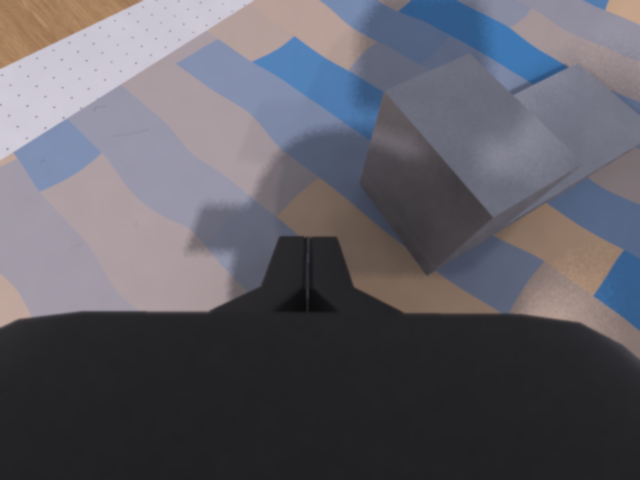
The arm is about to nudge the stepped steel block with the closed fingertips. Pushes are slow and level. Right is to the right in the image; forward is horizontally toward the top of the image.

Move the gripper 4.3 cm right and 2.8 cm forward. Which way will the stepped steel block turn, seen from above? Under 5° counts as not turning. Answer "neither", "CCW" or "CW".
neither

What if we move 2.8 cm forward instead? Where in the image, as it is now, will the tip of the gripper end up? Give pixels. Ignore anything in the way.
(309, 185)

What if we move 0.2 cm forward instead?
(308, 257)
